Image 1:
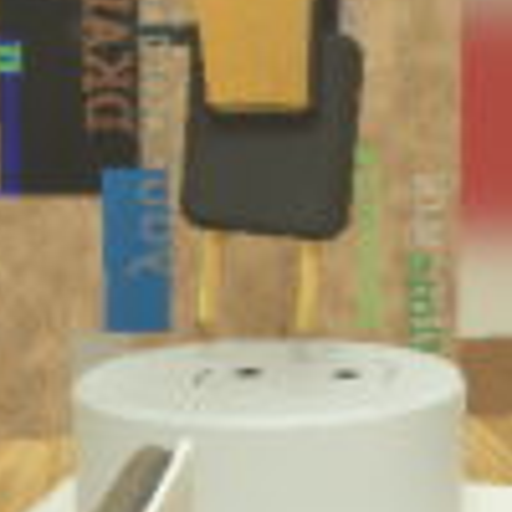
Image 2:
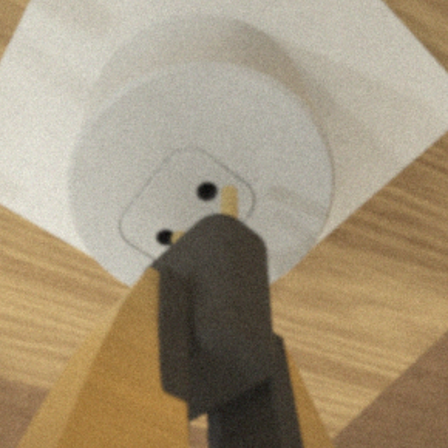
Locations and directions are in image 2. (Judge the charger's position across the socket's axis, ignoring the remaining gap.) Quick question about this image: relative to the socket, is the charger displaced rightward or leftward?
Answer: It's displaced rightward.
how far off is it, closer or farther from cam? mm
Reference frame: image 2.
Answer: closer, 5.9 mm
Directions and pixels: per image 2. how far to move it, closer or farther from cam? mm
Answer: farther, 5.9 mm
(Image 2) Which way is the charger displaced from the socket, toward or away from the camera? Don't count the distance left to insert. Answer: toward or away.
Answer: toward
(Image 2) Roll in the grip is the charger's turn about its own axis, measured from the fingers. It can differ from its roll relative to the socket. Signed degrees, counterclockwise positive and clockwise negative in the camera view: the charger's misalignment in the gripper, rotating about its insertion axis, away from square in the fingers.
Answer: -3°
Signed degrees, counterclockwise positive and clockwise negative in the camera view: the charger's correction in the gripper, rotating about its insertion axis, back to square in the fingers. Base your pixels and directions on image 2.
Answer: 3°
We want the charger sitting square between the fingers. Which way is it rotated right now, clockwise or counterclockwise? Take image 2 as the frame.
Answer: Right now it's rotated clockwise, by 3°.
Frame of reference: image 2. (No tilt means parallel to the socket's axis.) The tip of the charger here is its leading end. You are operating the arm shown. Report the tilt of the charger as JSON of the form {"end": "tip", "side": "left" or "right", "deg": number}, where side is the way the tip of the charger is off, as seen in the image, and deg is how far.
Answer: {"end": "tip", "side": "right", "deg": 3}
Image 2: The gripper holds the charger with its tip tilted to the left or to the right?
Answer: The tip is tilted to the right.
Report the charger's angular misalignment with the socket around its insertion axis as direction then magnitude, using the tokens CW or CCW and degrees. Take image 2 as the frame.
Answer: CW 3
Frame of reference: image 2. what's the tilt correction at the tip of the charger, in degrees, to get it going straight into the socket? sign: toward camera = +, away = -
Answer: -4°
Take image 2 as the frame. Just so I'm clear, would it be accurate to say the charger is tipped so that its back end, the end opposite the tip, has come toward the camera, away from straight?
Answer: No
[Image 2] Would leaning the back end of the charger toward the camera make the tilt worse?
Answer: No
